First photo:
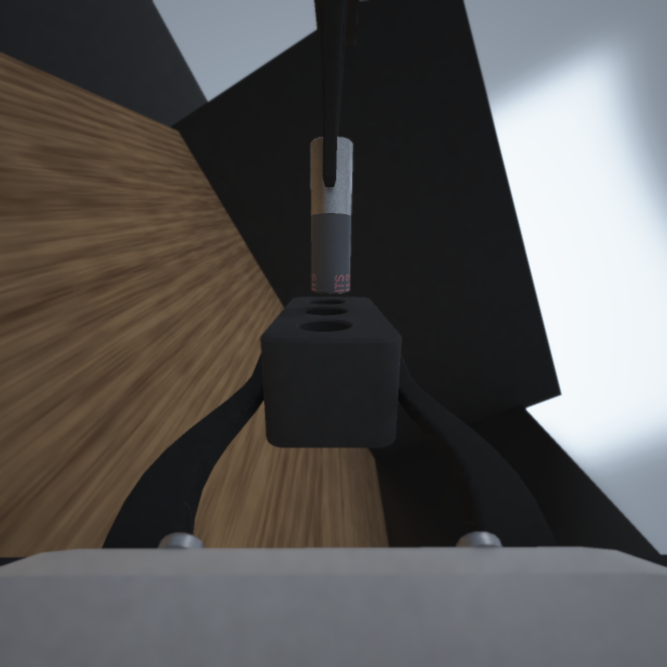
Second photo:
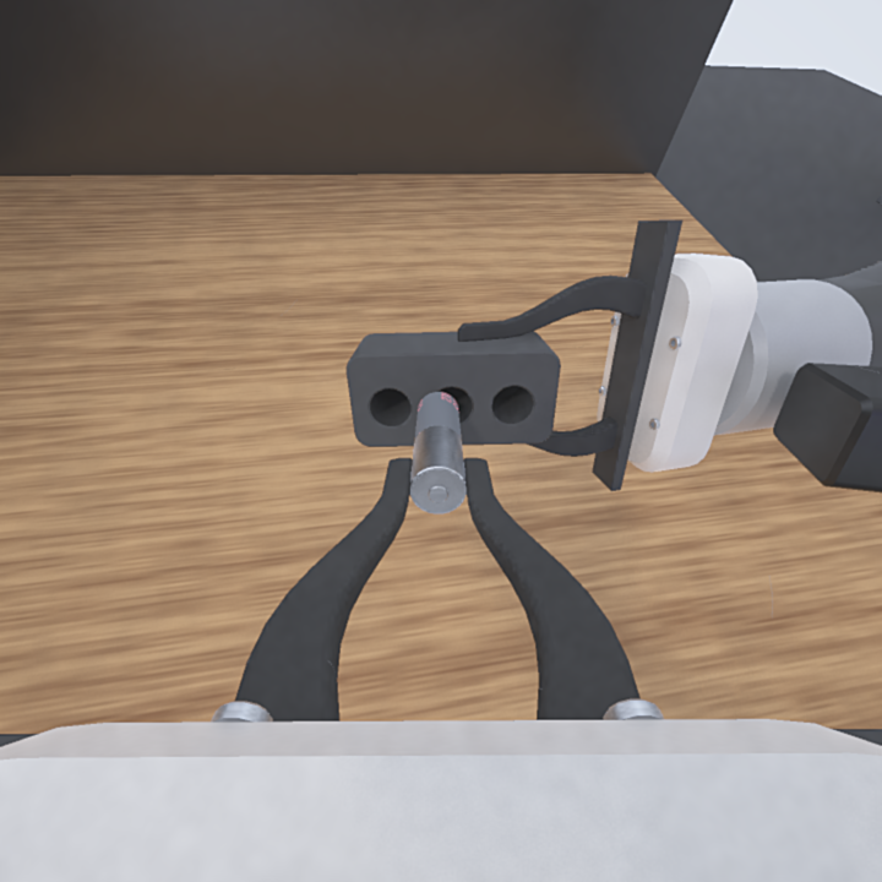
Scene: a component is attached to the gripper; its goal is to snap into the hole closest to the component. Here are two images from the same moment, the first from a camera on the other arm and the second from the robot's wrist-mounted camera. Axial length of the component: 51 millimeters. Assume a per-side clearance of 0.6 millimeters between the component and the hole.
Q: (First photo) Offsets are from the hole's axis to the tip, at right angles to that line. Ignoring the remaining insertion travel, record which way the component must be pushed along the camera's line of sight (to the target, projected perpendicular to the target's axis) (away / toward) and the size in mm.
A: Toward, 5.0 mm
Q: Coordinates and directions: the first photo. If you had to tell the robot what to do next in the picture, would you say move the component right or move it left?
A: I'd say move it left.
